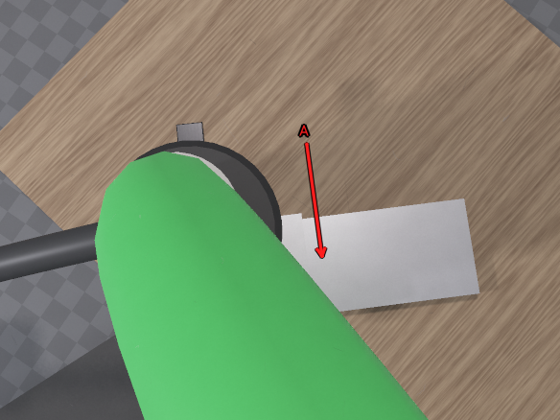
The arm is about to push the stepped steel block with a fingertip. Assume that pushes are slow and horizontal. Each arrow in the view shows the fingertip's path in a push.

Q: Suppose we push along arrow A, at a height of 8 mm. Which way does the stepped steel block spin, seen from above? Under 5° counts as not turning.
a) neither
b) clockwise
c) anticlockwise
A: a

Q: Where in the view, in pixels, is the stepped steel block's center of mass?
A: [326, 264]

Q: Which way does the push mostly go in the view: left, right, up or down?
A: down

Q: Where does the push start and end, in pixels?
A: From [306, 143] to [322, 256]
